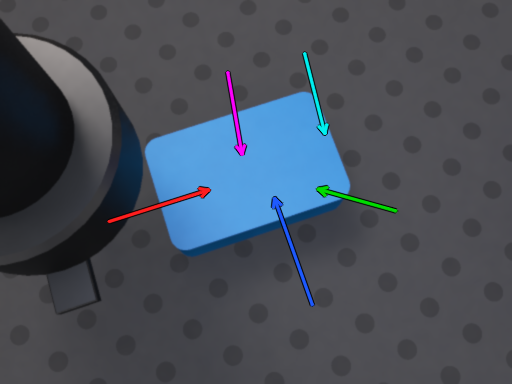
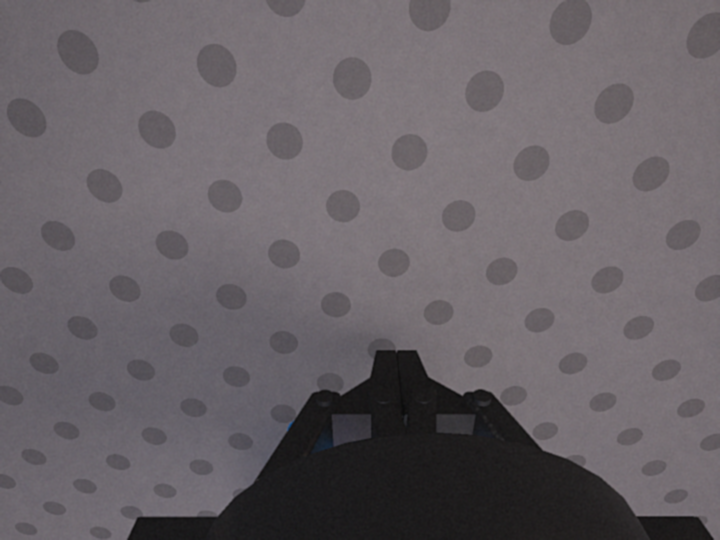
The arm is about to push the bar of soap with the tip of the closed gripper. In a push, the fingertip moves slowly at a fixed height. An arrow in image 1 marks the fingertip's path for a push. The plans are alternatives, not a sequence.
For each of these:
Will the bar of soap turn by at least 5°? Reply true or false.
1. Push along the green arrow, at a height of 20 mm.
false
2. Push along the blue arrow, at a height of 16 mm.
true
